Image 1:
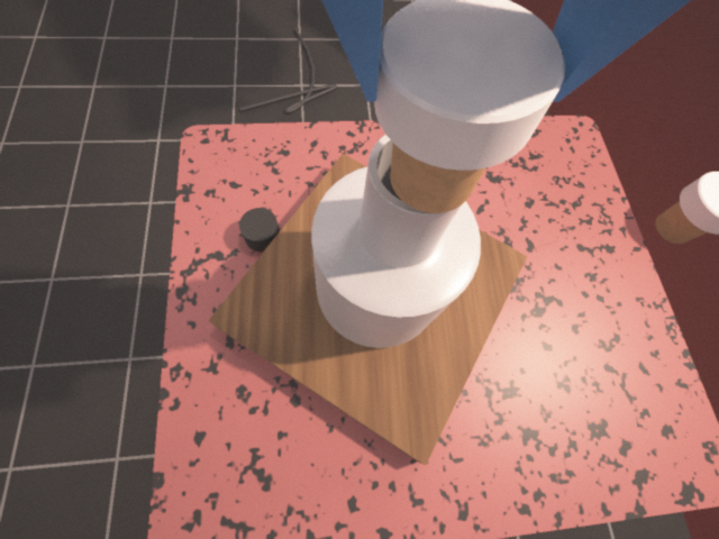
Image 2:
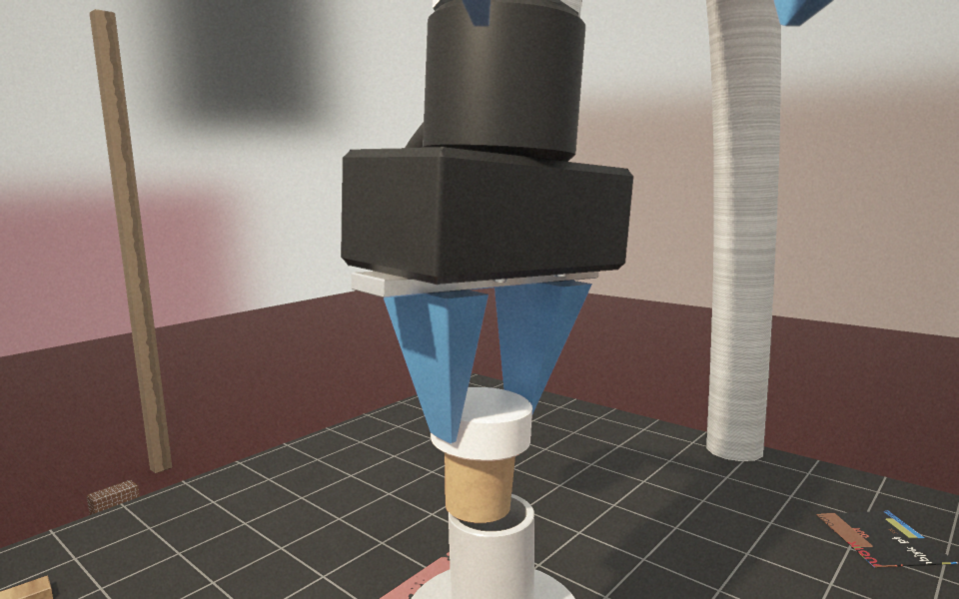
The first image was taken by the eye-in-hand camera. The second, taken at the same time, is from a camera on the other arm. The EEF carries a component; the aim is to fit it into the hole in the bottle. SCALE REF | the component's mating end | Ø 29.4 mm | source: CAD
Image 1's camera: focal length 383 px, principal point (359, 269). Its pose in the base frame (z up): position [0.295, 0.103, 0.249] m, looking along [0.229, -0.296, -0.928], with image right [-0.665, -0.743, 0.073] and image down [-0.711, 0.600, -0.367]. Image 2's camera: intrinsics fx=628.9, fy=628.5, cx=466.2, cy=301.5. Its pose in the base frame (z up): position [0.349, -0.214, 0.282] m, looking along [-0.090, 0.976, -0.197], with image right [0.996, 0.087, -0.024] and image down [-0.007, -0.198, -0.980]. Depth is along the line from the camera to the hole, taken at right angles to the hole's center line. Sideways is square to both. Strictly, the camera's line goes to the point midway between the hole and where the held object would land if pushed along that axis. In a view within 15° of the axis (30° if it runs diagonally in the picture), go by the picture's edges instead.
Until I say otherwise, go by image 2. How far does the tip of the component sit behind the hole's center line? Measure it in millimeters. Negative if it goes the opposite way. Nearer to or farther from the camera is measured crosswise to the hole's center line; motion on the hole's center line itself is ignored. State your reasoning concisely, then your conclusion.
Image 2: bottom at (477, 505), hole at (491, 511)
Image 1: bottom at (431, 177), hole at (421, 167)
Let g be the gap along the axis, d the offset away from image 2's camera, and s the offset to the right in image 2
s ≈ -5.6 mm
In image 2 it looks 2.5 mm out along the axis: 0.87 g + 0.5 d + 0.01 s = 2.5
In image 1 it looks -1.8 mm out along the axis: 0.62 g - 0.71 d + 0.32 s = -1.8
Solving: g = 2.0 mm, d = 1.7 mm
Answer: 1.7
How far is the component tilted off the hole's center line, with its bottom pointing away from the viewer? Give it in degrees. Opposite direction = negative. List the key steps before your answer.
If it were straight, the component would be seen about 61° from end-on
It's seen about 62° from end-on
Its rear end leans 62 - 61 = 1° away from the viewer, so its bottom points toward the viewer
Answer: -1
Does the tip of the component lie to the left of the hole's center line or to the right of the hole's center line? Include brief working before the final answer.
Bottom at (477, 505), hole at (491, 511)
Gap along the axis ≈ 1.9 mm
Pushed straight in, it lands at (477, 509)
Its miss has a component of 13.2 px to the left
Scale that way ≈ 2.37 px/mm
Offset = 13.2 / 2.37 = 5.6 mm
Answer: Left
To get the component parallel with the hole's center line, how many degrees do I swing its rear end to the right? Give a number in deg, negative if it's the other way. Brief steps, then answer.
Bottom at (477, 505)
30 mm back along its center line: (480, 438)
If it were straight, that would be at (476, 439)
The difference has a component of 4.4 px to the right
At about 2.41 px/mm, that's 4.4 / 2.41 = 1.8 mm
Its rear end leans asin(1.8 / 30) = 3° that way, so its bottom points to the left
Answer: -3
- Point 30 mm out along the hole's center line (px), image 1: (446, 98)
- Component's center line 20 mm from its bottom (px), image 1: (445, 133)
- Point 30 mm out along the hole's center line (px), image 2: (489, 445)
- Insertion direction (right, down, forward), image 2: [0.02, 0.98, 0.20]
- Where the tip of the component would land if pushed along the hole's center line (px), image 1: (430, 180)
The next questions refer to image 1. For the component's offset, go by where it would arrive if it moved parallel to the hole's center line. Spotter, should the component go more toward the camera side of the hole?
No
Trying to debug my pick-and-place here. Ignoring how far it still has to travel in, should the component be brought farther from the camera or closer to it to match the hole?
Farther
